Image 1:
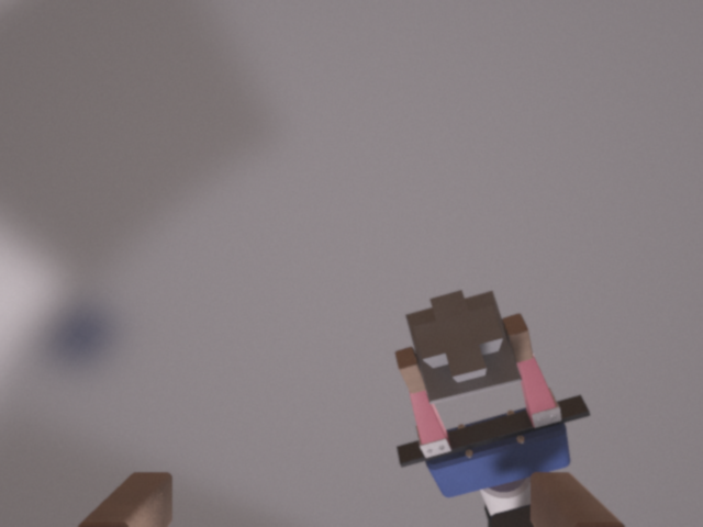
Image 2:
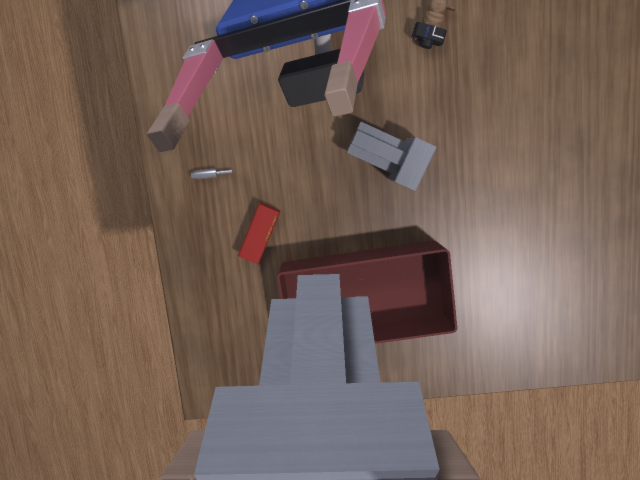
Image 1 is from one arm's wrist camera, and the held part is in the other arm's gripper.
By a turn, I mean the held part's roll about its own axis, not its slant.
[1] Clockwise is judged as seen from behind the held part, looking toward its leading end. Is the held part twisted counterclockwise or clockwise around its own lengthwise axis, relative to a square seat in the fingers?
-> counterclockwise
